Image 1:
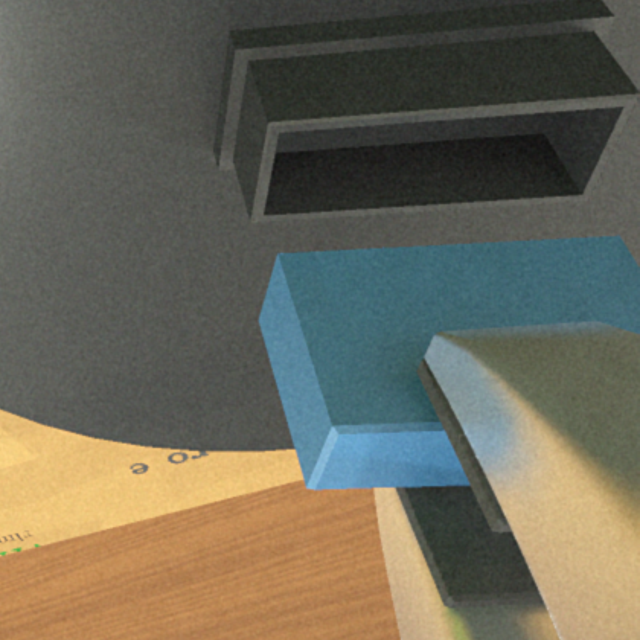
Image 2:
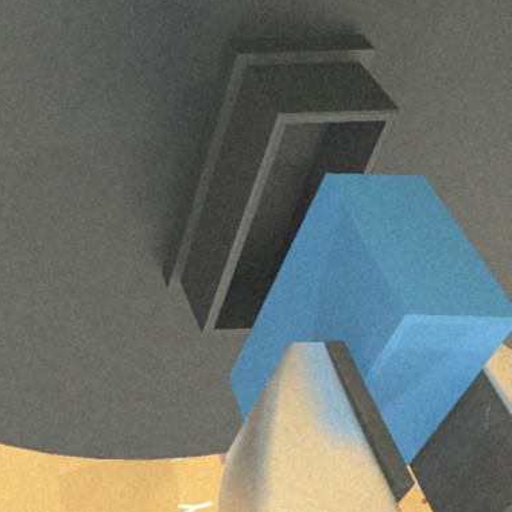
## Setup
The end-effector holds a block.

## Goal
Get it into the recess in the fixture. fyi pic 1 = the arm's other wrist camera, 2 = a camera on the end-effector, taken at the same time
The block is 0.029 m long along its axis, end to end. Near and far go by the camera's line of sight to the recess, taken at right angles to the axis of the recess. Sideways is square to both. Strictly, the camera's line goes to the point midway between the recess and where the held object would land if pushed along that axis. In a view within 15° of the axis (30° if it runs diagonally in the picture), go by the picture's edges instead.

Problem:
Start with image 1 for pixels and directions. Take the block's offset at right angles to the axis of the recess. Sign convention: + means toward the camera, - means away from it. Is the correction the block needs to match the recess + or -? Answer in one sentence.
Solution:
The correction is +.
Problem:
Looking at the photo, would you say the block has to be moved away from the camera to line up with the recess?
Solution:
No
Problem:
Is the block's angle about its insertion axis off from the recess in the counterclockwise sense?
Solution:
No.
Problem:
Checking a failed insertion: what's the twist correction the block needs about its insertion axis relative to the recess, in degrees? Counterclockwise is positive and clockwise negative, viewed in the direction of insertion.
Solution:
2°
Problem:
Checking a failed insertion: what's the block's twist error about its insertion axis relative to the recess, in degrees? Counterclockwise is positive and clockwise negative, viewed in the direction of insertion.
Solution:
-2°
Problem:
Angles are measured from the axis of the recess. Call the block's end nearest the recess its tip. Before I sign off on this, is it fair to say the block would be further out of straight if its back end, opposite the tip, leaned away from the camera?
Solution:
Yes
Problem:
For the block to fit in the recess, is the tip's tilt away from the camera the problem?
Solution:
No
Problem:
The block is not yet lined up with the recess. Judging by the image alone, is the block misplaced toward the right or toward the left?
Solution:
Toward the left
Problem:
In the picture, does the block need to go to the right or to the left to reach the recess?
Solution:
It needs to go to the right.
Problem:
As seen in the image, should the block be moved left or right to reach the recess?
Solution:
Right
